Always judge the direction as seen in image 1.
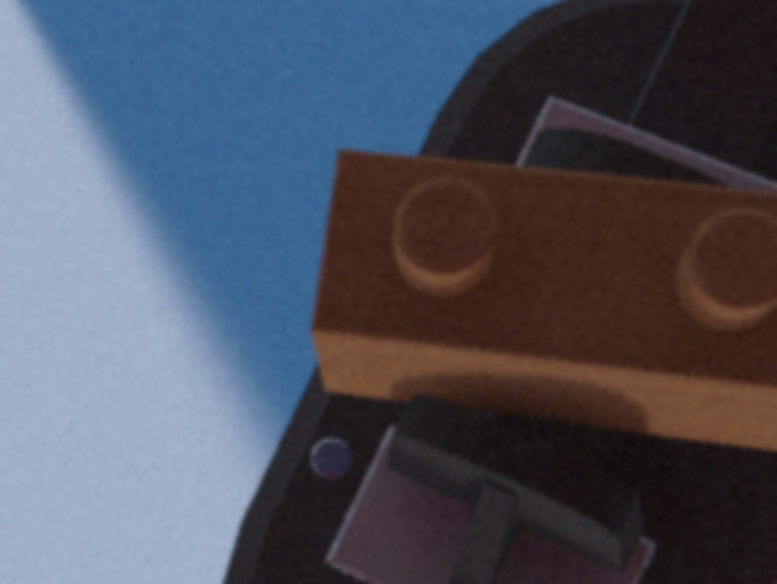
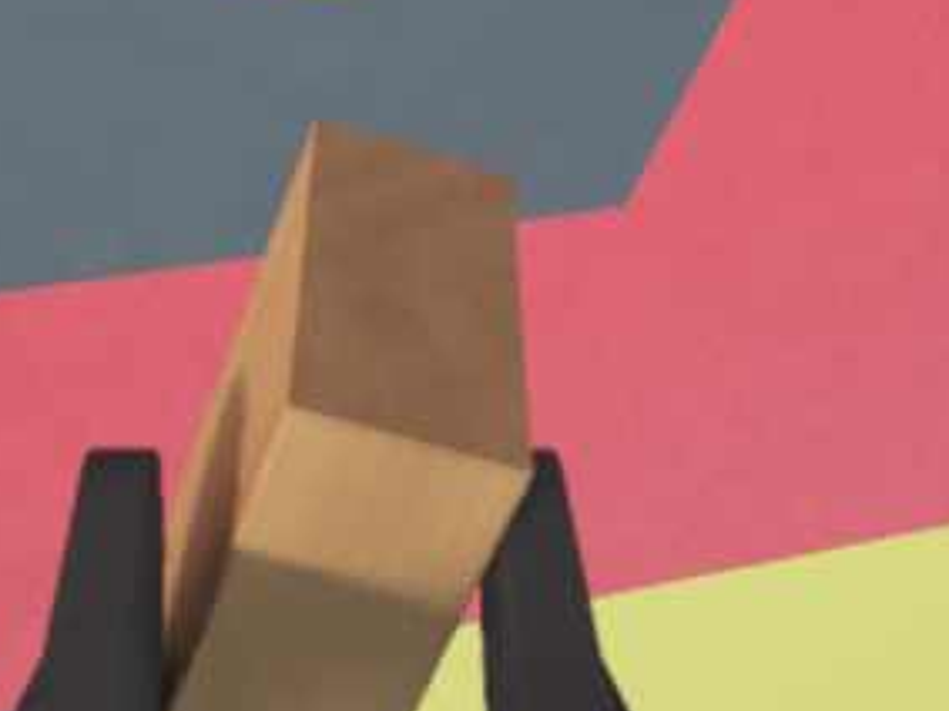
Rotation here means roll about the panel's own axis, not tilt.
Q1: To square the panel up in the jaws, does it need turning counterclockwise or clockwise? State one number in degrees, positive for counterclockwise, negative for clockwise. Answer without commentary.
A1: -17

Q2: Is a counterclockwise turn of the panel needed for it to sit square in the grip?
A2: no

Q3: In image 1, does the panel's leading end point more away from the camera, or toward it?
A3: toward
